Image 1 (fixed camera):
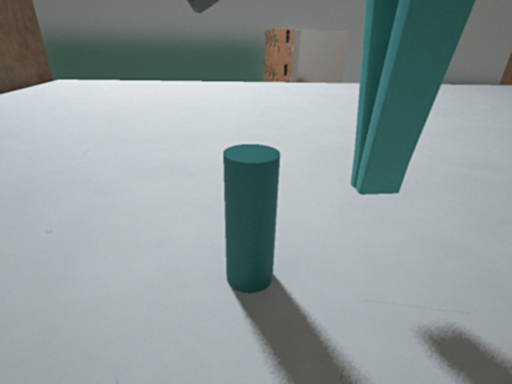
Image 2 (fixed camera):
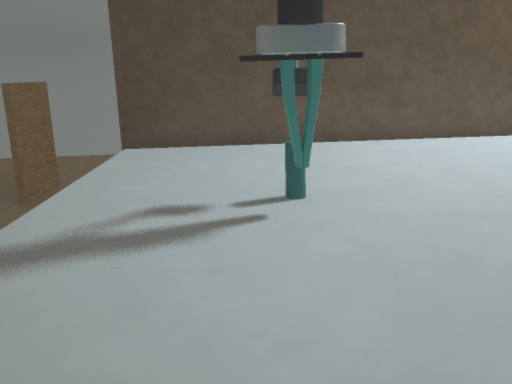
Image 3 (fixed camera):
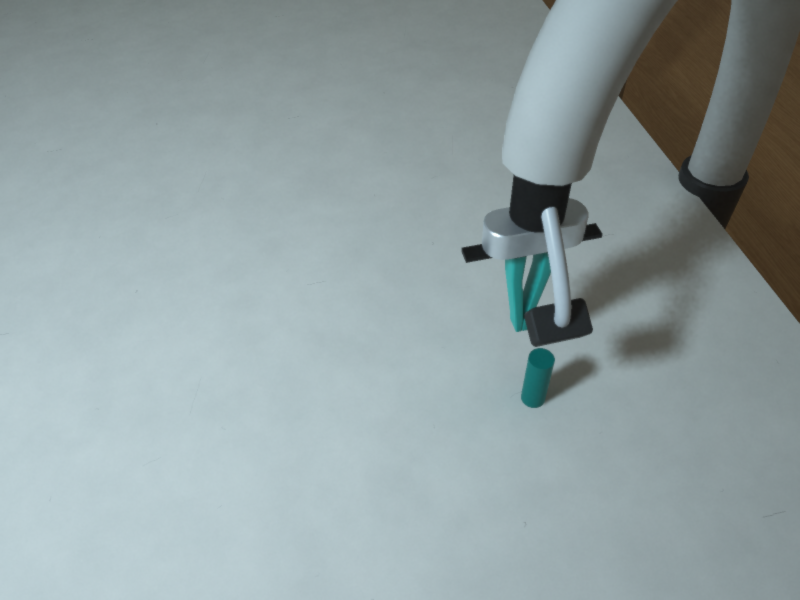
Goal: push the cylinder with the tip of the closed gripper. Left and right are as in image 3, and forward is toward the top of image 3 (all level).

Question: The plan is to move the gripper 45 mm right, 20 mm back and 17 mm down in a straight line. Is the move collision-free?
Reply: Yes
